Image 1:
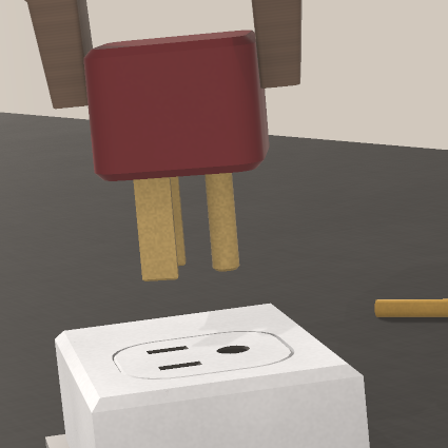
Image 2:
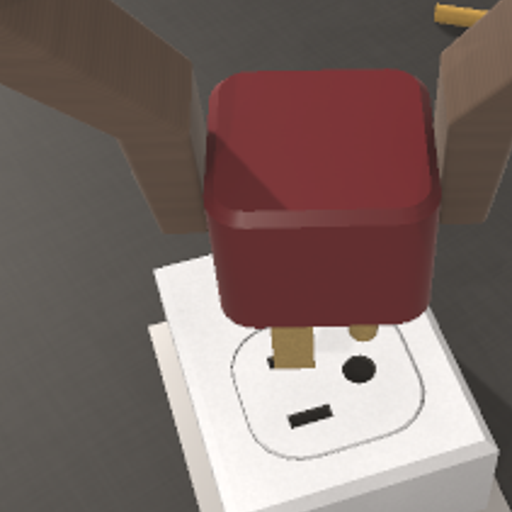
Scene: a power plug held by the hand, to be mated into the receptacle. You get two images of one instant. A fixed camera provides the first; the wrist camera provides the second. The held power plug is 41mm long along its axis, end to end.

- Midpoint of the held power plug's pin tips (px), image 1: [193, 271]
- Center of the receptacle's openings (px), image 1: [201, 353]
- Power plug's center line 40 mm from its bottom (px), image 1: [173, 47]
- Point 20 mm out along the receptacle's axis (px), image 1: [190, 245]
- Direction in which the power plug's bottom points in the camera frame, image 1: [0.10, 0.99, 0.13]
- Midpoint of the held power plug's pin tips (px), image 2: [326, 332]
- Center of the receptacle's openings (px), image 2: [327, 378]
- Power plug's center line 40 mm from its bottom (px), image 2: [321, 144]
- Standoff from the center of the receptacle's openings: 15.7 mm
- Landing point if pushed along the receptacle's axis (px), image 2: [329, 386]
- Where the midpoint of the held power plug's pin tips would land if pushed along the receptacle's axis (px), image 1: [202, 356]
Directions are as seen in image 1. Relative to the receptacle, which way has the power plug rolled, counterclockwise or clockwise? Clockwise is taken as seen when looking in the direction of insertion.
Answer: Clockwise
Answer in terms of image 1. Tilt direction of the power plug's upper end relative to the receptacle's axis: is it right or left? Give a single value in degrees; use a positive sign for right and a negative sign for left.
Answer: 0.9
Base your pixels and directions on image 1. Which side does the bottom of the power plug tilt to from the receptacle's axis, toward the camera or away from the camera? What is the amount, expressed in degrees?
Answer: Toward, 0.1°
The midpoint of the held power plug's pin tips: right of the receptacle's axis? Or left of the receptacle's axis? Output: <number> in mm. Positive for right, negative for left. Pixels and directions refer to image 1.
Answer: 0.1
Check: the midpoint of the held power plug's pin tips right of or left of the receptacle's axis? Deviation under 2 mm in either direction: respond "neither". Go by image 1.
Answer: neither
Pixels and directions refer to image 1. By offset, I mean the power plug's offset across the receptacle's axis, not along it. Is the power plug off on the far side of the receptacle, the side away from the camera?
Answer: No
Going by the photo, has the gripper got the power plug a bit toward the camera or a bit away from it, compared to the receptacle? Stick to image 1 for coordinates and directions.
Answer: A bit toward the camera, 1.8 mm.
